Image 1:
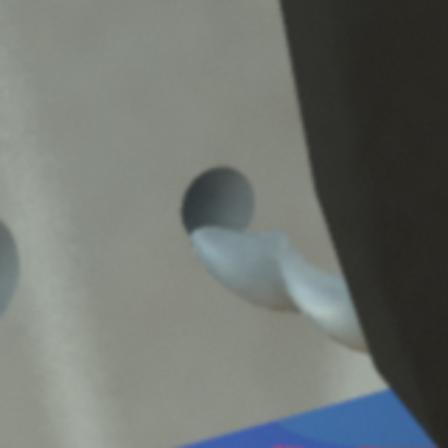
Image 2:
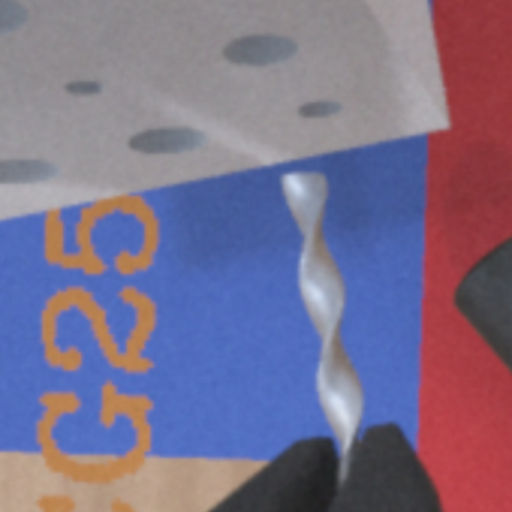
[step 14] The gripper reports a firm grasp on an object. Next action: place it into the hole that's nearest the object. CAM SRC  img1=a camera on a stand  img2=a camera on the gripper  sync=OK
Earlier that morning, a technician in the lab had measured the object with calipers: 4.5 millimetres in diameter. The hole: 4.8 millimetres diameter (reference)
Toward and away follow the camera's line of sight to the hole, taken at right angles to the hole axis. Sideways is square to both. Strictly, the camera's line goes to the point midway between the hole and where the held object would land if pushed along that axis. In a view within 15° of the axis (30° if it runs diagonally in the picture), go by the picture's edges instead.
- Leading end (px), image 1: (222, 246)
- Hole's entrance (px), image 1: (218, 207)
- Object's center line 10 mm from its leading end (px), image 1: (307, 284)
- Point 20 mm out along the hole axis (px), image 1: (387, 282)
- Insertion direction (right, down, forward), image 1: [-0.56, -0.18, 0.81]
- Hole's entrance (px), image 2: (320, 109)
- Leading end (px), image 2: (303, 176)
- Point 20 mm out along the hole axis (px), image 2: (353, 295)
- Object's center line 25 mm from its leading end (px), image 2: (343, 408)
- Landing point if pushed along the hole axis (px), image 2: (292, 116)
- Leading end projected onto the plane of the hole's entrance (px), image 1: (170, 222)
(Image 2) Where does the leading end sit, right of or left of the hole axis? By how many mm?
Left, 2.9 mm
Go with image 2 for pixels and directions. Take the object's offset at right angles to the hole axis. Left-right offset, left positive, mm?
2.9 mm
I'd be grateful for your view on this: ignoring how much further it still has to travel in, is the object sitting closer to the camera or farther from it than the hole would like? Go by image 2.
farther
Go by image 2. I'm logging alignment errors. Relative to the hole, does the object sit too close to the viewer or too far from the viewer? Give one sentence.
It sits too far from the viewer.
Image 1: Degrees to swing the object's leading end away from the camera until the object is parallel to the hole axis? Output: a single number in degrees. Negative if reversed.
-0.3
